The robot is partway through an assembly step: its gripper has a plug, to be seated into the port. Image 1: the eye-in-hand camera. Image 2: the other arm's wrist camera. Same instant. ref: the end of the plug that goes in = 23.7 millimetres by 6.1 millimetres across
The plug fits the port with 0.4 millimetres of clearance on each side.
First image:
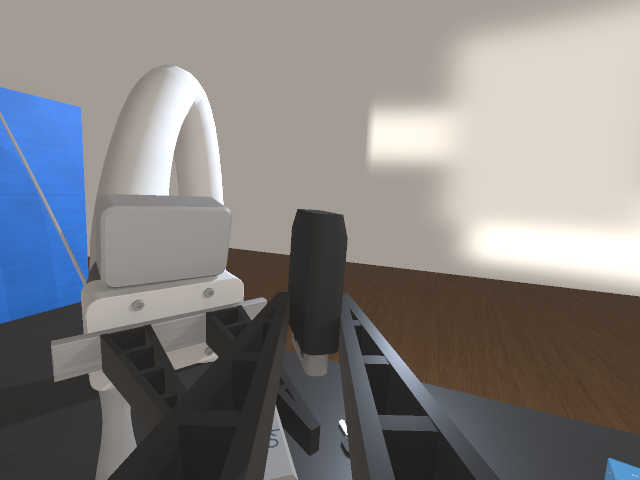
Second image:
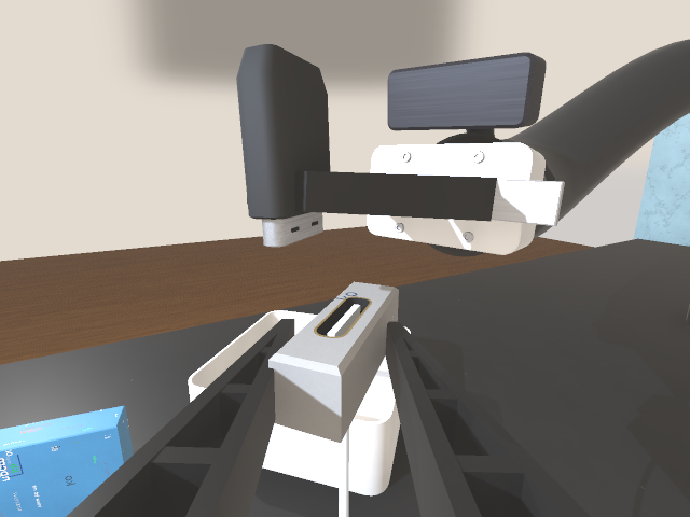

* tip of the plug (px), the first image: x=307, y=355
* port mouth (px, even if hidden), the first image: x=252, y=411
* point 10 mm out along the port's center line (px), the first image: x=253, y=380
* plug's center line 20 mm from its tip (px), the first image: x=312, y=290
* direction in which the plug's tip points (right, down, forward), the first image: [-0.07, 0.99, 0.11]
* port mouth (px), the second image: x=345, y=314
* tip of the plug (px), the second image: x=296, y=237
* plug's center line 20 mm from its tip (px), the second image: x=291, y=160
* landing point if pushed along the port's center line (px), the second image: x=298, y=300
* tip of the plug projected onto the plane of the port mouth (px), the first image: x=305, y=411

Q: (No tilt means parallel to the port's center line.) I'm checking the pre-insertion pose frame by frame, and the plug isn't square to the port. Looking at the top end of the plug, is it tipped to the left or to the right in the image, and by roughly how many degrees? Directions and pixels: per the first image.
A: To the right, about 2.0°

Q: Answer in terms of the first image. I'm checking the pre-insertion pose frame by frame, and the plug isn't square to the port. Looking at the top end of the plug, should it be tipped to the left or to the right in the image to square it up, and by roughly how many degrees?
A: To the left, about 2.0°

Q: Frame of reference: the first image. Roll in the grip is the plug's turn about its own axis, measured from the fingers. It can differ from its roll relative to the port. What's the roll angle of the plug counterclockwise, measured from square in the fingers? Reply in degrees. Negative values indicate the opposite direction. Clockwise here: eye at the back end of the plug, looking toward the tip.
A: 14.8

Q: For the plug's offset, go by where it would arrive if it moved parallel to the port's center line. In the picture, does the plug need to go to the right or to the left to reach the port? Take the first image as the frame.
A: It needs to go to the left.

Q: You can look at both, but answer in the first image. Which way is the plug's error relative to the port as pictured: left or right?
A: Right

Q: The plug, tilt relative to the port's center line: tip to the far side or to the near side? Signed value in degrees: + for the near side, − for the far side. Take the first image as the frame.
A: 0.3
